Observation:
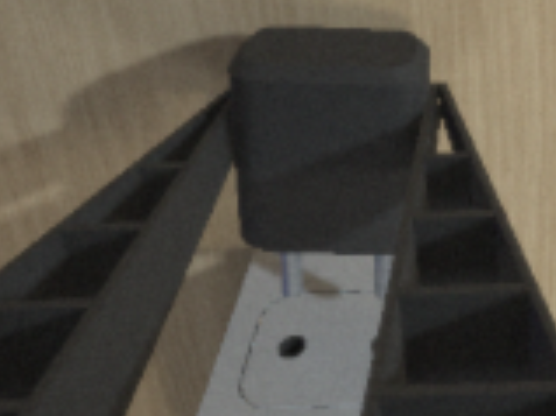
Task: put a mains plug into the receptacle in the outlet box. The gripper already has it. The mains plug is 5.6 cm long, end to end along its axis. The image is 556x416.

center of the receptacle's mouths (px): [338, 345]
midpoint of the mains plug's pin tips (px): [338, 293]
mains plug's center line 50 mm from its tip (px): [332, 75]
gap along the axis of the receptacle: 7.3 mm
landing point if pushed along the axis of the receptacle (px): [343, 318]
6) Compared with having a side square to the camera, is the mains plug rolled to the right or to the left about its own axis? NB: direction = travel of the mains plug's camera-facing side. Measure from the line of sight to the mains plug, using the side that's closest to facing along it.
left
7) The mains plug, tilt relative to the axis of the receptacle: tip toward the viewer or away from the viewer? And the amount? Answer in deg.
toward, 5.7 deg
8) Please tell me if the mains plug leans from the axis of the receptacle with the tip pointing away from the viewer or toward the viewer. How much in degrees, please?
toward, 5.7 deg
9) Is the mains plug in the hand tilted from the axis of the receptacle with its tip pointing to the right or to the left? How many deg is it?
left, 6.6 deg
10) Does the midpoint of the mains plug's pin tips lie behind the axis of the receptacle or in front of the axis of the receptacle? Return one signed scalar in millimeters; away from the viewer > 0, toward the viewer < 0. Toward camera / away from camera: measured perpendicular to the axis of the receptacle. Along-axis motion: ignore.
6.8
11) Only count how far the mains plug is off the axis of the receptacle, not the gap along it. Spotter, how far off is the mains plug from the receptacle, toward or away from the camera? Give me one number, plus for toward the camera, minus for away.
-6.8 mm
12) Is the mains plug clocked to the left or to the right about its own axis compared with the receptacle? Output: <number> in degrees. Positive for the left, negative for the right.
-0.5
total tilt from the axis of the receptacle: 8.7 deg
